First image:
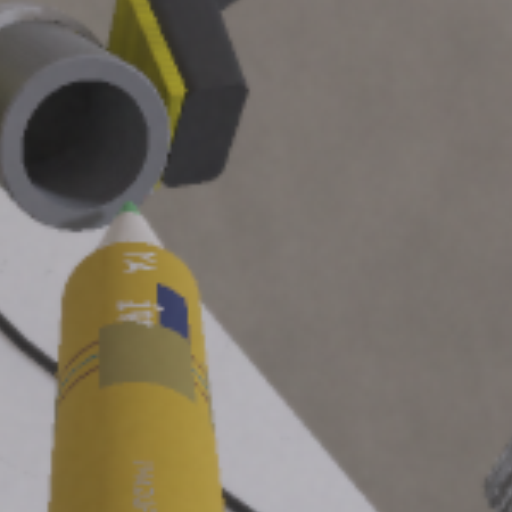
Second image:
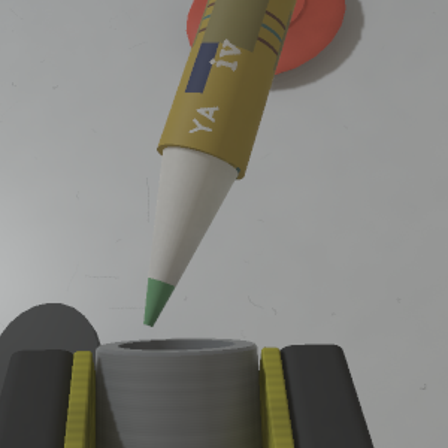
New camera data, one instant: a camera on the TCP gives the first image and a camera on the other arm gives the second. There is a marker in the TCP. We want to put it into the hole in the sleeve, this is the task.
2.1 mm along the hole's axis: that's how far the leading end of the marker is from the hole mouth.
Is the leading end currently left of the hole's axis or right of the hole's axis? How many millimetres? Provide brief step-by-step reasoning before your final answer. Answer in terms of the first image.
Leading end at (128,207), hole at (86,145)
Gap along the axis ≈ 2.1 mm
Pushed straight in, it lands at (122,202)
Its miss has a component of 36.4 px right
Scale that way ≈ 7.79 px/mm
Offset = 36.4 / 7.79 = 4.7 mm
=> 4.7 mm right
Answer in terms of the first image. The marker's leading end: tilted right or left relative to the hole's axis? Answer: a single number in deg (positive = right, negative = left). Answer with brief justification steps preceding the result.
Leading end at (128,207)
50 mm back along its center line: (133,418)
If it were straight, that would be at (306,357)
The difference has a component of 161.4 px left
At about 10.02 px/mm, that's 161.4 / 10.02 = 16.1 mm
Its tail end leans asin(16.1 / 50) = 19° that way, so its leading end points right
=> 19
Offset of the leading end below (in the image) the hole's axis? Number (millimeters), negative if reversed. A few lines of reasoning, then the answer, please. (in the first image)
Leading end at (128,207), hole at (86,145)
Gap along the axis ≈ 2.1 mm
Pushed straight in, it lands at (122,202)
Its miss has a component of 60.7 px down in the image
Scale that way ≈ 7.88 px/mm
Offset = 60.7 / 7.88 = 7.7 mm
=> 7.7
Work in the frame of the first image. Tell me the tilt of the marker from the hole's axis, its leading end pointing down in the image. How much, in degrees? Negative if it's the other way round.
-6
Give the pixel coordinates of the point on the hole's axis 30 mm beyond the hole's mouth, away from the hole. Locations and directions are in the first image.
(175,216)
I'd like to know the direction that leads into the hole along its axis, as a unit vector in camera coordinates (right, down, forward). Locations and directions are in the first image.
[-0.34, -0.32, 0.89]
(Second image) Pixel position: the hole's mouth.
(176,344)
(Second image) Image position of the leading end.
(148,325)
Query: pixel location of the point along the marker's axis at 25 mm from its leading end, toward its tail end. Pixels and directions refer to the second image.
(197,171)
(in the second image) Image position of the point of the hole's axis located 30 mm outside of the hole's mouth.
(172,131)
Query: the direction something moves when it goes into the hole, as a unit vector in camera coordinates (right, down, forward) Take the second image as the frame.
[0.02, 0.97, -0.24]
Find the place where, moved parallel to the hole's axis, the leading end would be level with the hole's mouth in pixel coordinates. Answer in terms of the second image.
(148,340)
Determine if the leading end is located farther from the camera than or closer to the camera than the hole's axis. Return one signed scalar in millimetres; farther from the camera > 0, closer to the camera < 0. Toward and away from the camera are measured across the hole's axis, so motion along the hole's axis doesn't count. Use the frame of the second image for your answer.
8.1
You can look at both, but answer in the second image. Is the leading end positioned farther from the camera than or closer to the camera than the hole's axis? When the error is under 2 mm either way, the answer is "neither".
farther
